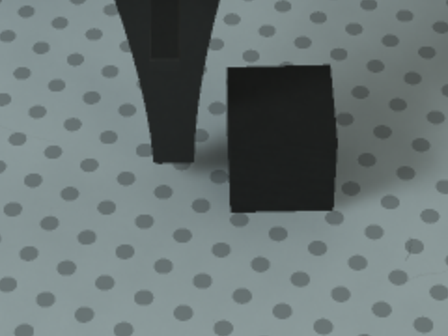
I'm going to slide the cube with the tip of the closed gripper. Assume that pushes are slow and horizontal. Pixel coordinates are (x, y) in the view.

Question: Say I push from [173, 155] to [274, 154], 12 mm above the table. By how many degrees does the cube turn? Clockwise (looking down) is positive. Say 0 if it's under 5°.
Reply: 0
